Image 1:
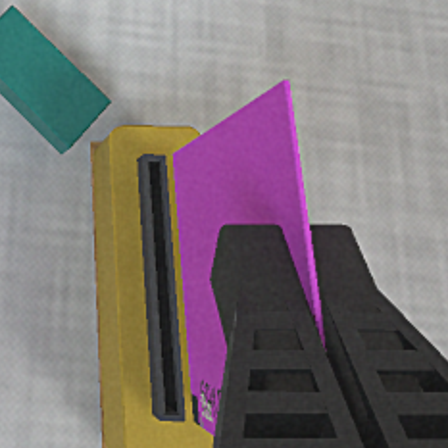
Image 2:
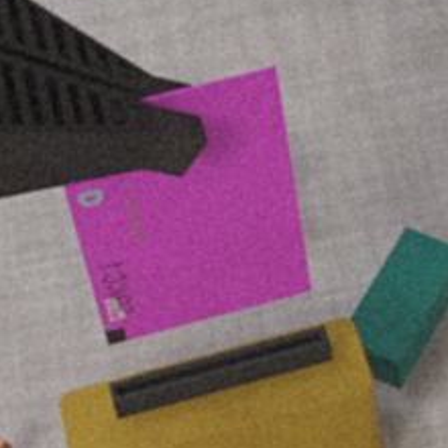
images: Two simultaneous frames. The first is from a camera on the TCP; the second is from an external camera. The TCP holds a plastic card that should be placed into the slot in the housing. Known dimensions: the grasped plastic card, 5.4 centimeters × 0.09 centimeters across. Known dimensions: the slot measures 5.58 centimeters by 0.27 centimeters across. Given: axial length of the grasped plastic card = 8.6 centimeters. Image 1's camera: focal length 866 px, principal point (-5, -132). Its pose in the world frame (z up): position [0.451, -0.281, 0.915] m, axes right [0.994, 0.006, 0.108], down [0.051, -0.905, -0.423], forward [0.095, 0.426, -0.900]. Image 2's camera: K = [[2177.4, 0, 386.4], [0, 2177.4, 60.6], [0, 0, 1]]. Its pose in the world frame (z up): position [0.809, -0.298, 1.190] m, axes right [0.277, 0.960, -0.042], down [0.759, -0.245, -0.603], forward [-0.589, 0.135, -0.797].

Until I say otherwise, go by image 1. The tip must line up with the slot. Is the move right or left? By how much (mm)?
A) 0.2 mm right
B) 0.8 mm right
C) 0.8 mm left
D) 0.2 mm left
C
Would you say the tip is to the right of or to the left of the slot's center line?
Right
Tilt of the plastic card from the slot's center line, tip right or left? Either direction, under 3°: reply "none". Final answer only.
none
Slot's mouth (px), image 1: (162, 280)
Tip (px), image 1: (184, 279)
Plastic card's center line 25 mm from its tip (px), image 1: (209, 280)
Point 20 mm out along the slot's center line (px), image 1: (179, 280)
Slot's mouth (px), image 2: (219, 362)
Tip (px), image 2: (210, 317)
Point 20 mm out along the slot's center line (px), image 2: (210, 318)
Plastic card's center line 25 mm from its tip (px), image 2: (197, 258)
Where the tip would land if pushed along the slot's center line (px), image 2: (220, 365)
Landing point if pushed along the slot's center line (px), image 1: (165, 279)
